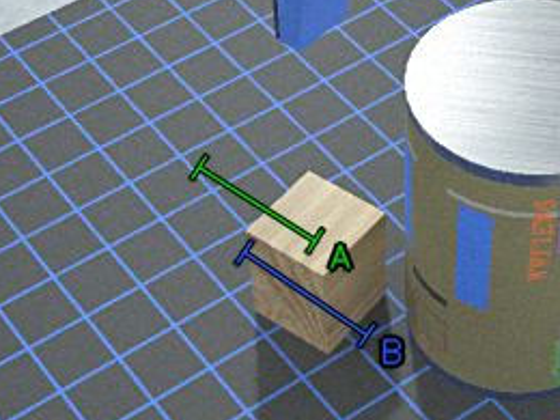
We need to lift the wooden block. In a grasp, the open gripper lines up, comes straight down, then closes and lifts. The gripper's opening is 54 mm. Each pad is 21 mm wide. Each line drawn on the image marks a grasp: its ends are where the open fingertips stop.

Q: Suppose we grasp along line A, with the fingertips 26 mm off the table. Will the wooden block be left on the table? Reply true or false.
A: true
